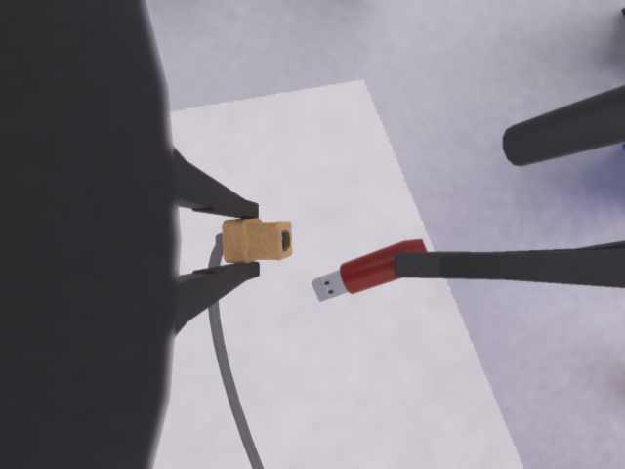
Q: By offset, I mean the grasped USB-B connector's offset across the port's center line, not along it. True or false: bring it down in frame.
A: False

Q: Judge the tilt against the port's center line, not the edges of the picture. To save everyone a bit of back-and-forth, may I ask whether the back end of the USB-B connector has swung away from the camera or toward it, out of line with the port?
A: Toward

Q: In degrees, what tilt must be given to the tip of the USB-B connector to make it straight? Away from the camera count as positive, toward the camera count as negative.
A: -3°

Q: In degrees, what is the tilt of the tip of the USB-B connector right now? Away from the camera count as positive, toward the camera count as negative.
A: +3°

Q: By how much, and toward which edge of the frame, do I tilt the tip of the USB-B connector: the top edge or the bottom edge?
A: 21° toward the top edge

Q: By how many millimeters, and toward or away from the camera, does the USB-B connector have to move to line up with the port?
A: 3 mm toward the camera.

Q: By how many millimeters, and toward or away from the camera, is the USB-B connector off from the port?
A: 3 mm away from the camera.

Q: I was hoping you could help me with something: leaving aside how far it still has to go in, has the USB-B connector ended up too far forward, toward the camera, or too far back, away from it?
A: back
